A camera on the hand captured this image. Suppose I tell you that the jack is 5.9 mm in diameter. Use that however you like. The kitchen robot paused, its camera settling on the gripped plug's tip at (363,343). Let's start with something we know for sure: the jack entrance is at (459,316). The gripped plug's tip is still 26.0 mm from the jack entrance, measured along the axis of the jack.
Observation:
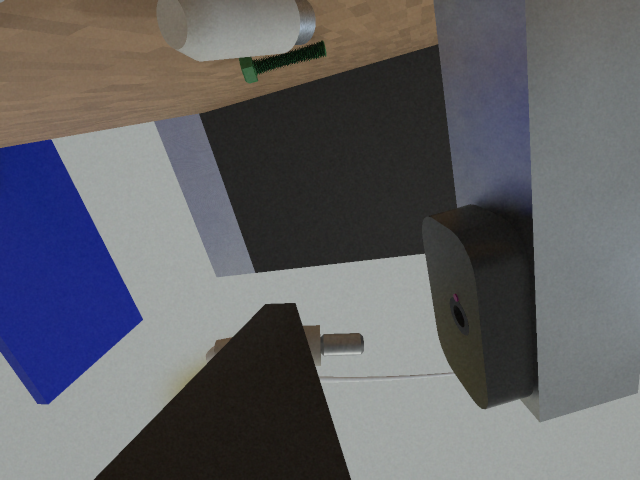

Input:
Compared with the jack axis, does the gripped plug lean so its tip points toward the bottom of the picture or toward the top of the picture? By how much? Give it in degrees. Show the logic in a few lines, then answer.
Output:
Tip at (363,343)
10 mm back along its center line: (324,345)
If it were straight, that would be at (325,354)
The difference has a component of 9.5 px toward the top of the picture
At about 4.06 px/mm, that's 9.5 / 4.06 = 2.3 mm
Its rear end leans asin(2.3 / 10) = 13° that way, so its tip points toward the bottom of the picture
Answer: down, 13 deg
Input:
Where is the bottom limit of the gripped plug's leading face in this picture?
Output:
(363,351)
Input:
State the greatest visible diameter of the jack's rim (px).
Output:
24 px
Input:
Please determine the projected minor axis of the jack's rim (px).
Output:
7 px
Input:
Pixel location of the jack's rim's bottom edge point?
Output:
(463,327)
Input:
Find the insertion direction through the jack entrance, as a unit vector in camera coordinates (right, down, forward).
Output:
[0.96, -0.27, 0.03]
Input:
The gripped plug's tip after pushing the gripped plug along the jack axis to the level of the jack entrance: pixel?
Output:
(458,316)
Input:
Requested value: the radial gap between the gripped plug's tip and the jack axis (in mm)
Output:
0.1 mm
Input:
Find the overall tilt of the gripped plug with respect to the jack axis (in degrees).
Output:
14 deg
